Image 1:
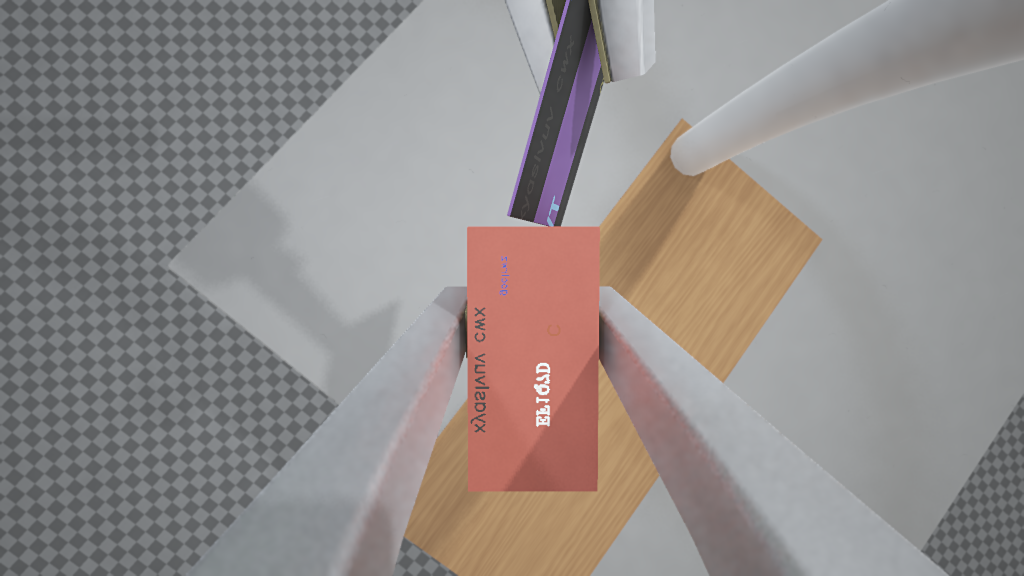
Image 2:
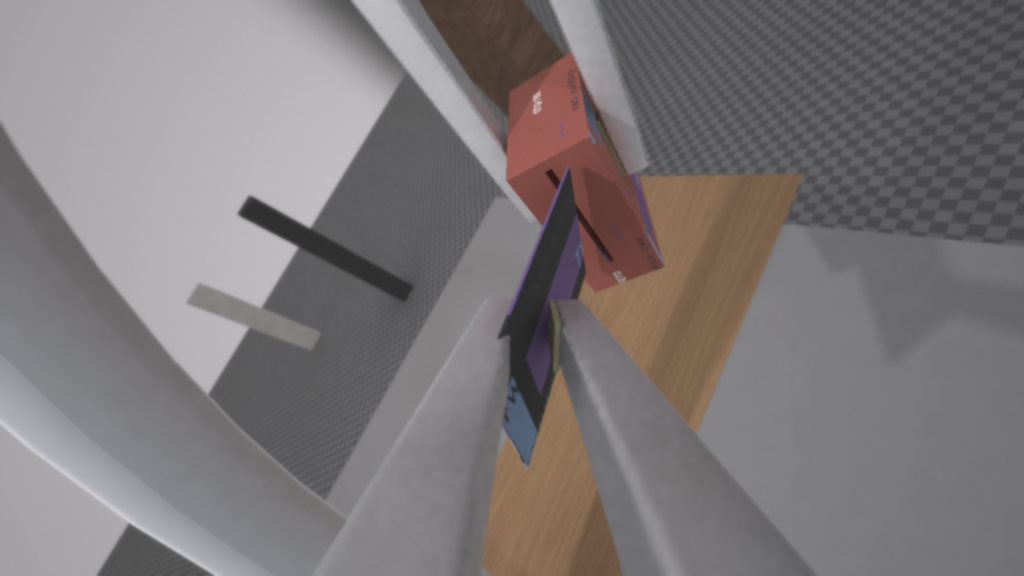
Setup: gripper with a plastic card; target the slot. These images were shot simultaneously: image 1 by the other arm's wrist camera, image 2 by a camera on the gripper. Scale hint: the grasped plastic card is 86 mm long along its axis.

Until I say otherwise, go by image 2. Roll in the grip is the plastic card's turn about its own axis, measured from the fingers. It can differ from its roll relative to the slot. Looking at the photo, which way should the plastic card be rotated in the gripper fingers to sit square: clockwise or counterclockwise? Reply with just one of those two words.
clockwise
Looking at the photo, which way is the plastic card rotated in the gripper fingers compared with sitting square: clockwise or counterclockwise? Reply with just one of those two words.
counterclockwise
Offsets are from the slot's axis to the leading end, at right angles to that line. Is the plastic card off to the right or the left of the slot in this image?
The left
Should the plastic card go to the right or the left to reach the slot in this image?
The right
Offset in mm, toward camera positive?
2 mm
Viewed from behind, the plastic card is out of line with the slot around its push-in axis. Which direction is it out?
Clockwise
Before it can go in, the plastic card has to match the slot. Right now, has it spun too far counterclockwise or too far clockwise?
clockwise
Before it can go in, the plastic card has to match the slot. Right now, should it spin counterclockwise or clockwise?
counterclockwise
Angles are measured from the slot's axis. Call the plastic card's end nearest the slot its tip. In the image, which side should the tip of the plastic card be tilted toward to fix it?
Left
